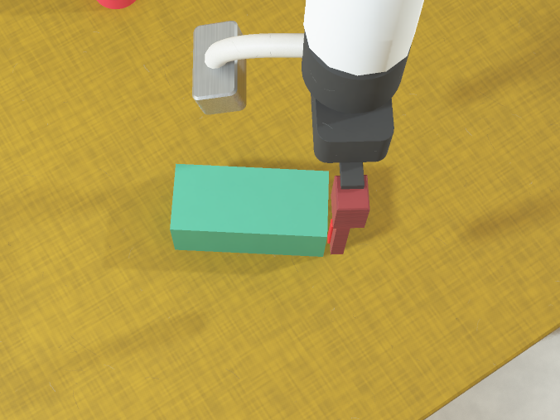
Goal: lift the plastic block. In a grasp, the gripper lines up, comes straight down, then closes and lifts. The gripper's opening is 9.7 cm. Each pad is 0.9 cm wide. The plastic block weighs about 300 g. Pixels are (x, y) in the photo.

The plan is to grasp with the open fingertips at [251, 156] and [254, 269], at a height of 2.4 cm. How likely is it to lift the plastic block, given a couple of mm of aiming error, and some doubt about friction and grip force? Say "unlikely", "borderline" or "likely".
likely
